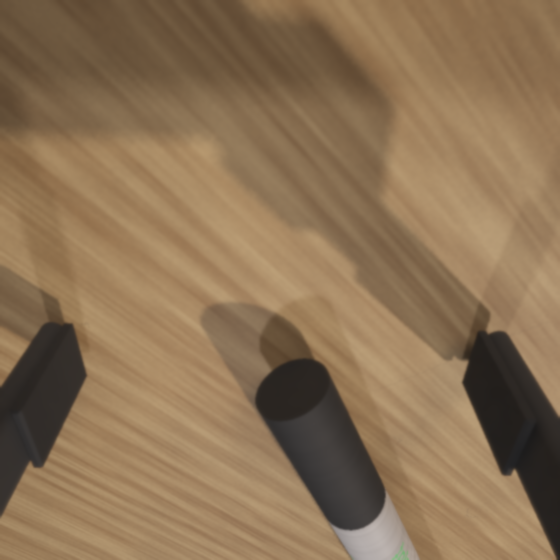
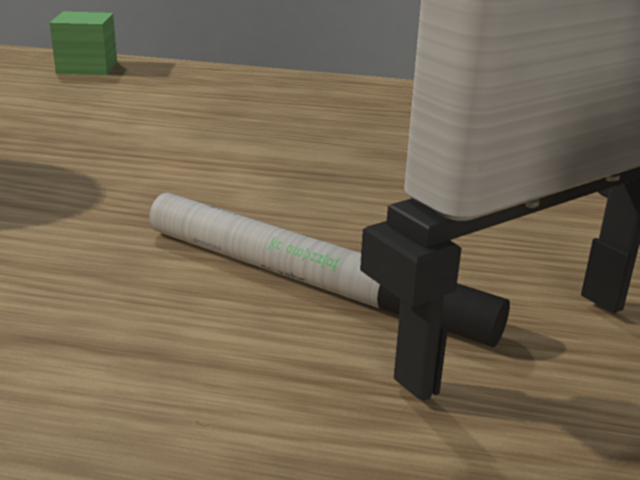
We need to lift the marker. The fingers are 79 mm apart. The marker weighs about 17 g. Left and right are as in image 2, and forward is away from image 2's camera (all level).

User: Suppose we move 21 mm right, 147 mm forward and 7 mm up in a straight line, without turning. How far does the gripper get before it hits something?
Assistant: About 27 mm
